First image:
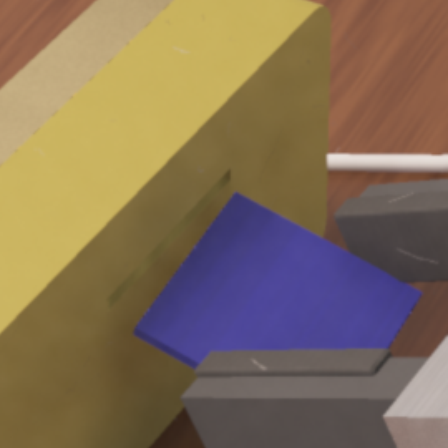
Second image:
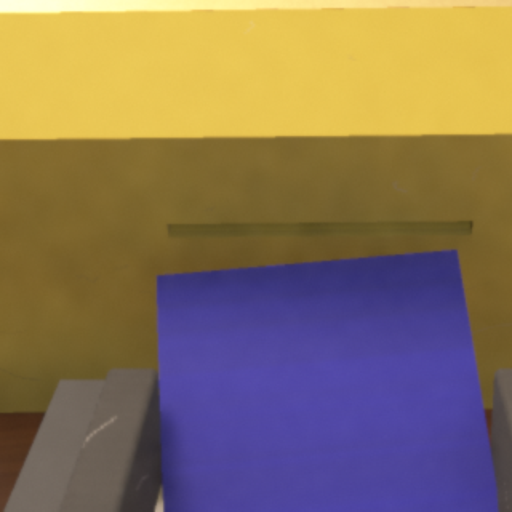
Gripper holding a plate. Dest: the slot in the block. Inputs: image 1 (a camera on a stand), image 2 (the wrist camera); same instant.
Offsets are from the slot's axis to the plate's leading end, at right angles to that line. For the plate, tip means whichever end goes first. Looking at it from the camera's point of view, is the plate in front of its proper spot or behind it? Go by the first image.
behind
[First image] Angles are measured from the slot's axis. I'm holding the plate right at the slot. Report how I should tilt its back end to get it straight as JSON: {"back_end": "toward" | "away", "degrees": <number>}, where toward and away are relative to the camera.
{"back_end": "toward", "degrees": 15.6}
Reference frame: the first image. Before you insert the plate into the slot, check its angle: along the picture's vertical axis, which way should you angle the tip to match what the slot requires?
Down
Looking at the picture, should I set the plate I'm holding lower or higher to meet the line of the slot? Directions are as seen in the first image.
higher
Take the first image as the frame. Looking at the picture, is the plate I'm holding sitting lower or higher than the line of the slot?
lower
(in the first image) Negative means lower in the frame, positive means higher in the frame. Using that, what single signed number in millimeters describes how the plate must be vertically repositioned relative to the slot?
+3.0 mm
